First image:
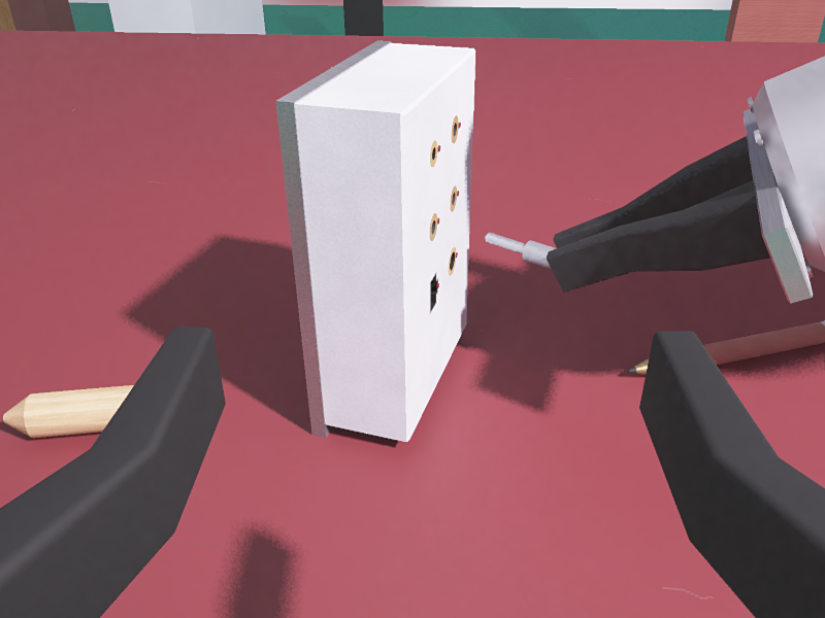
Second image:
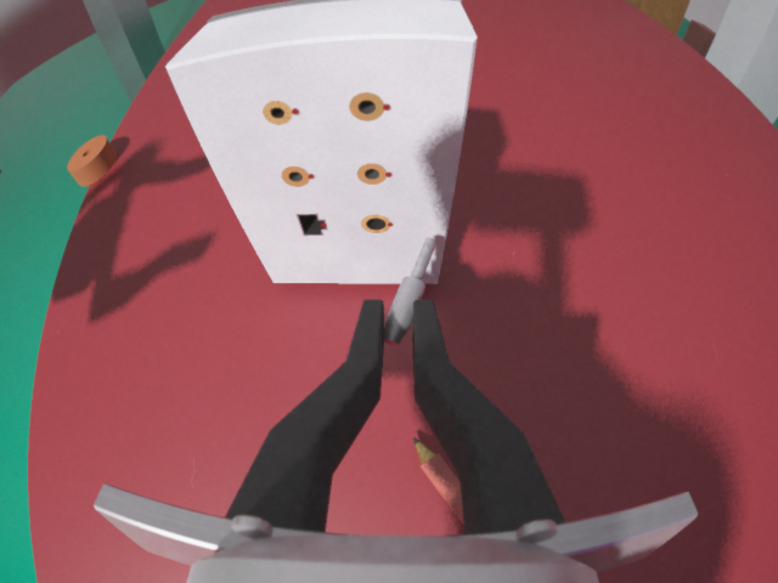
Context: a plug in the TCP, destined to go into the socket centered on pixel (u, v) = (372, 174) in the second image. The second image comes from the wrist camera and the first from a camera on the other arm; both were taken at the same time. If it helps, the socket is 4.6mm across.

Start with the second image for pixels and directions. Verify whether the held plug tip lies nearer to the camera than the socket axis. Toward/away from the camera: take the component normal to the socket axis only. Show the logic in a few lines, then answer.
The second image: tip at (431, 239), socket at (372, 174)
The first image: tip at (487, 236), socket at (453, 198)
Let g be the gap along the axis, d the offset away from the second image's camera, and s the offset to the right in the second image
s ≈ 18.9 mm
In the second image it looks 20.5 mm out along the axis: 0.69 g + 0.72 d - 0.09 s = 20.5
In the first image it looks 14.5 mm out along the axis: 0.97 g + 0.1 d + 0.22 s = 14.5
Solving: g = 8.3 mm, d = 22.9 mm
=> no
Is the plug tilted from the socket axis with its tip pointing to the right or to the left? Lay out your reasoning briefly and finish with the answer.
Tip at (431, 239)
30 mm back along its center line: (400, 316)
If it were straight, that would be at (435, 321)
The difference has a component of 34.4 px to the left
At about 3.34 px/mm, that's 34.4 / 3.34 = 10.3 mm
Its rear end leans asin(10.3 / 30) = 20° that way, so its tip points to the right
=> right
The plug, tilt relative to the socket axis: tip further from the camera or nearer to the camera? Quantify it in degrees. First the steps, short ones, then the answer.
If it were straight, the plug would be seen about 54° from end-on
It's seen about 55° from end-on
Its rear end leans 55 - 54 = 1° further from the camera, so its tip points nearer to the camera
=> nearer, 1°
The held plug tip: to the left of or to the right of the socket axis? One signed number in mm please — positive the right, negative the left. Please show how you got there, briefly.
Tip at (431, 239), socket at (372, 174)
Gap along the axis ≈ 8.4 mm
Pushed straight in, it lands at (430, 220)
Its miss has a component of 57.9 px to the right
Scale that way ≈ 3.07 px/mm
Offset = 57.9 / 3.07 = 18.9 mm
=> 18.9
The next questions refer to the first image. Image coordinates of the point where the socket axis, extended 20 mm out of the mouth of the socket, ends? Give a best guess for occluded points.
(510, 205)
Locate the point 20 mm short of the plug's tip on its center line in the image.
(532, 251)
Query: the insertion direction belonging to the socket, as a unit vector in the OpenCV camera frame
[-0.95, -0.16, 0.27]
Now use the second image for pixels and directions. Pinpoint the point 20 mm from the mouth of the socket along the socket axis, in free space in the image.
(368, 224)
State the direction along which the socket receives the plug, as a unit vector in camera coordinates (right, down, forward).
[0.02, -0.88, 0.47]
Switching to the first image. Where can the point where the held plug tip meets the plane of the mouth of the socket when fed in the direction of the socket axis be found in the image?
(465, 234)
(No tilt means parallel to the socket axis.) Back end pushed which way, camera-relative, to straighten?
Away from the camera.
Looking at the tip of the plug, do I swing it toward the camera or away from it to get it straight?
Toward
